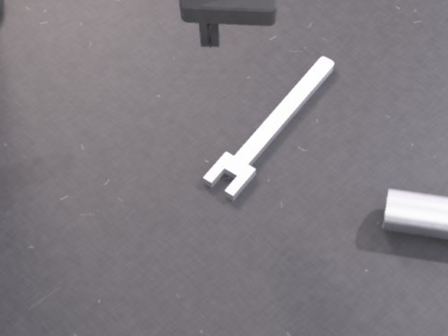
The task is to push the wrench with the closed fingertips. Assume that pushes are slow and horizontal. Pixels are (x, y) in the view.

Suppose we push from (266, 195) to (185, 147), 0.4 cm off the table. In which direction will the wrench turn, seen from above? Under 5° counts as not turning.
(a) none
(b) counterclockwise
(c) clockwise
c
